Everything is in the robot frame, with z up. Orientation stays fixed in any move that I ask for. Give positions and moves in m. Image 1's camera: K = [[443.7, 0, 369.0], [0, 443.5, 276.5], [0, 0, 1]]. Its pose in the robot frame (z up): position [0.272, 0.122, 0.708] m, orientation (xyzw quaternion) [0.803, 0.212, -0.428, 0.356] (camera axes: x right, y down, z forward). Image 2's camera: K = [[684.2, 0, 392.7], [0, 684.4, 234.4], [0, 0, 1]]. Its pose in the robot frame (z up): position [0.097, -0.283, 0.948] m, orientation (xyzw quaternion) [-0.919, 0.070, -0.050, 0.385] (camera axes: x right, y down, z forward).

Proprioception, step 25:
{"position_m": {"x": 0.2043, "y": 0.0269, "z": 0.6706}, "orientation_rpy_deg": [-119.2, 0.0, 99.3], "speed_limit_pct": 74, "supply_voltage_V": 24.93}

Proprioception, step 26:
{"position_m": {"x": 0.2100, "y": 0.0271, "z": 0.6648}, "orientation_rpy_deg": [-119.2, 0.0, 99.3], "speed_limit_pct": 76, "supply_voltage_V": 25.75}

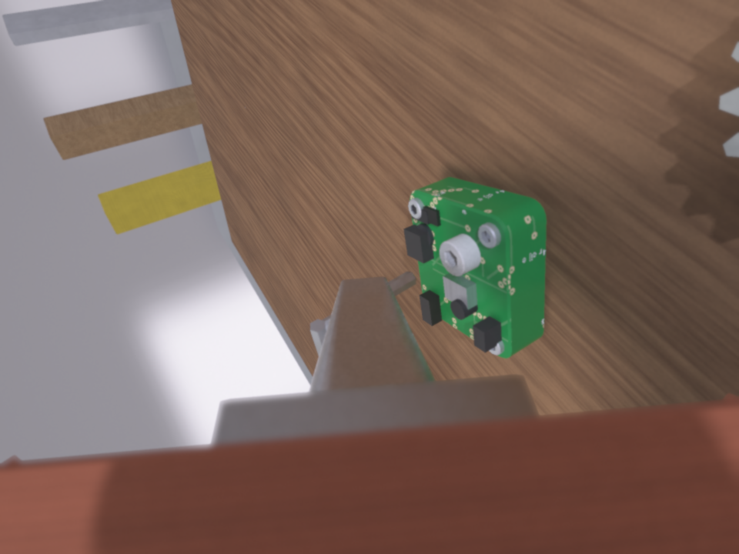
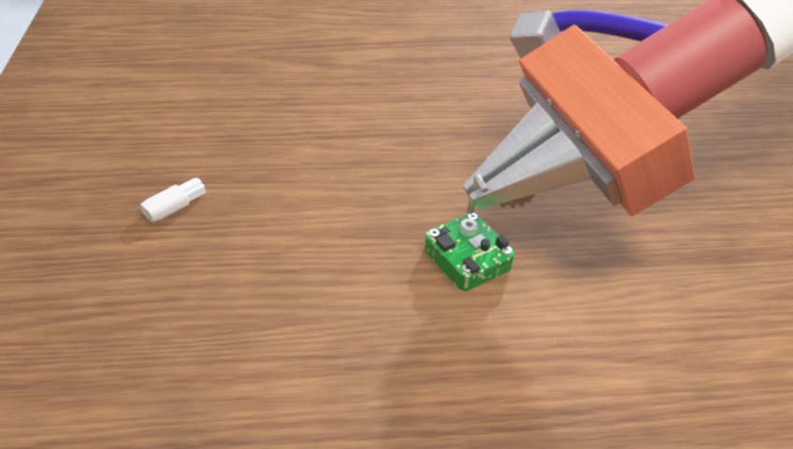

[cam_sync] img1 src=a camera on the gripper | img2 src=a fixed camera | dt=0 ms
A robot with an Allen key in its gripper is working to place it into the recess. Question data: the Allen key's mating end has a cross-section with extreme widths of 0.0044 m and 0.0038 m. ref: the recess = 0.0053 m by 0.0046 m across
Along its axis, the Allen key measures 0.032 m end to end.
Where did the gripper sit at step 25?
{"x": 0.2043, "y": 0.0269, "z": 0.6706}
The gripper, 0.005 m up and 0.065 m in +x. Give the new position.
{"x": 0.2750, "y": 0.0271, "z": 0.6698}
